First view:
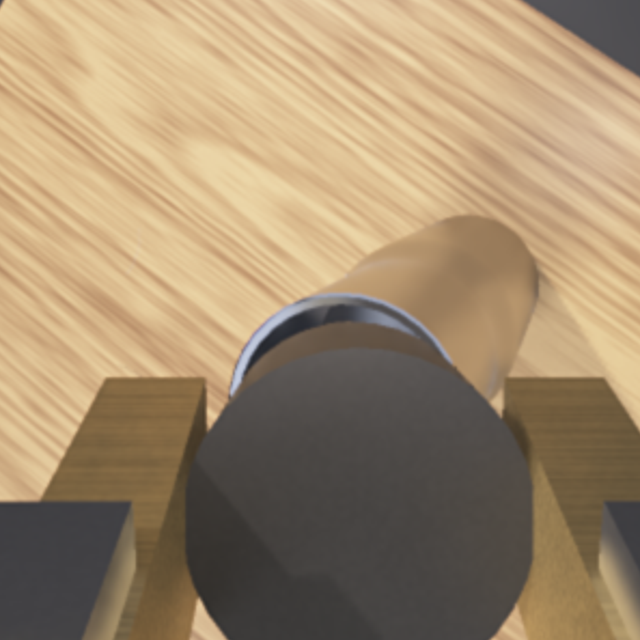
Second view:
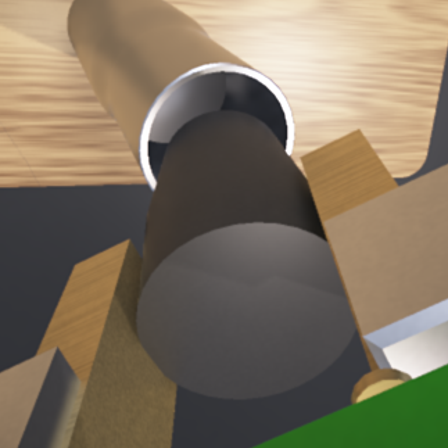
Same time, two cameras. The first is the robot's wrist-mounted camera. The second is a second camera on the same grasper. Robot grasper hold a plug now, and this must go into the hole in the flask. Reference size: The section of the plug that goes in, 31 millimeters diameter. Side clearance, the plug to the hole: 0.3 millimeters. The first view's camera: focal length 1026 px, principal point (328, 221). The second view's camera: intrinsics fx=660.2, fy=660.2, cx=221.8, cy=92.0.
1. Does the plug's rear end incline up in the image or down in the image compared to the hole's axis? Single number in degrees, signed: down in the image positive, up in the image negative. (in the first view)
-1

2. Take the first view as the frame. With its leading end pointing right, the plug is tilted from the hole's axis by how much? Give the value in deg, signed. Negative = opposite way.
-15

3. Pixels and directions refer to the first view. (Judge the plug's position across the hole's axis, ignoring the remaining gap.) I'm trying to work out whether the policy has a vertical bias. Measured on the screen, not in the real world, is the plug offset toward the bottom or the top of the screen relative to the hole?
Top
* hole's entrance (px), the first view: (343, 415)
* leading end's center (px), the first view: (349, 410)
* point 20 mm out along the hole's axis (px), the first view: (304, 456)
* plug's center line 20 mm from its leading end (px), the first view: (353, 451)
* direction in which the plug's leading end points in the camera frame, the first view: [0.00, -0.05, 1.00]
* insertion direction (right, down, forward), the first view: [0.25, -0.07, 0.97]
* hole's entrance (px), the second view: (220, 143)
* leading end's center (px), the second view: (222, 163)
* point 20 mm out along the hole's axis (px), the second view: (252, 179)
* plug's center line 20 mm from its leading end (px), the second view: (232, 219)
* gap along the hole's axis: 4.8 mm
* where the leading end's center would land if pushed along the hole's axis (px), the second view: (216, 155)
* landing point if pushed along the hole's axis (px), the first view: (357, 402)
